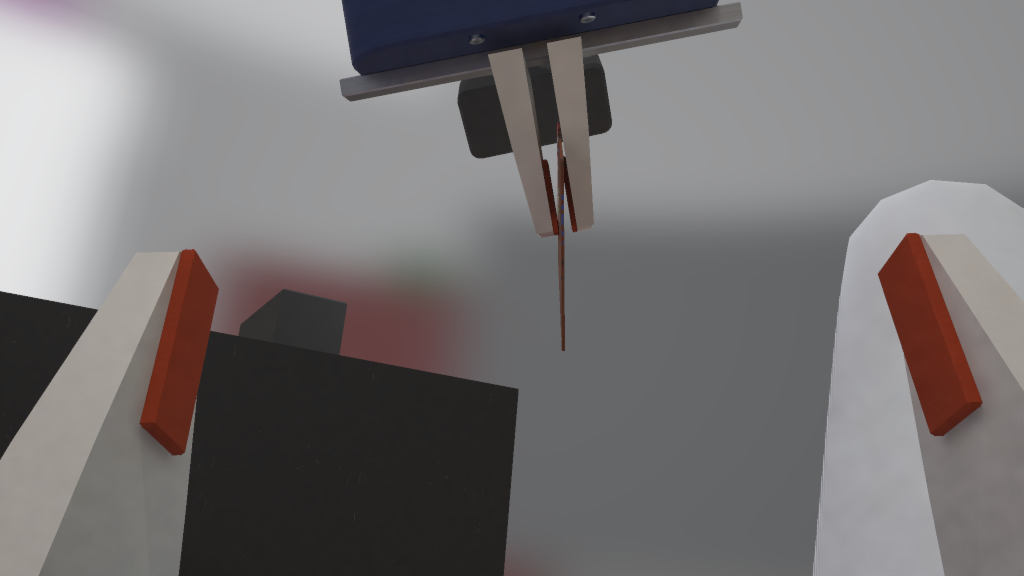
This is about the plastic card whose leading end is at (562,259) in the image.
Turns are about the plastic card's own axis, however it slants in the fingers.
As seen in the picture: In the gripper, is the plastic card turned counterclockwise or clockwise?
clockwise
